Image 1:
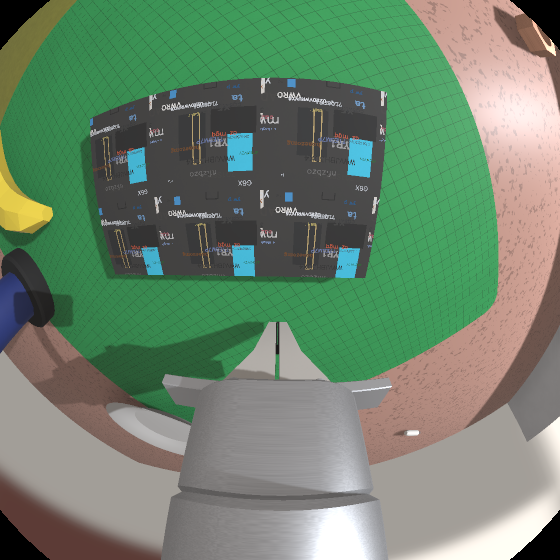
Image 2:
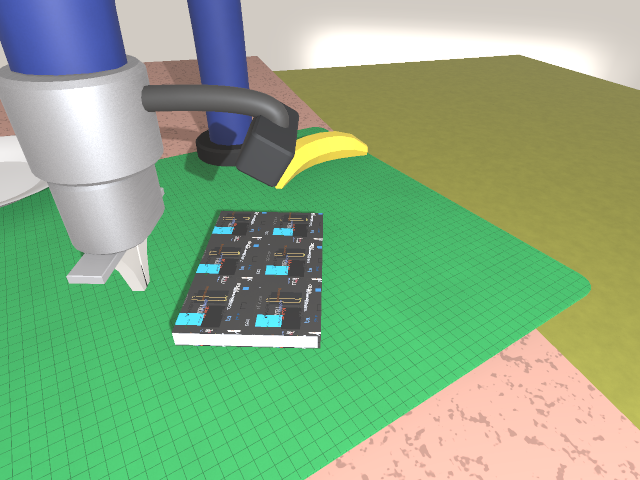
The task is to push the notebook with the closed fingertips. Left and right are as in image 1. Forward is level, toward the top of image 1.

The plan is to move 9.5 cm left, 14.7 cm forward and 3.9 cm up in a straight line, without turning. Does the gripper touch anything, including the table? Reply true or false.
false
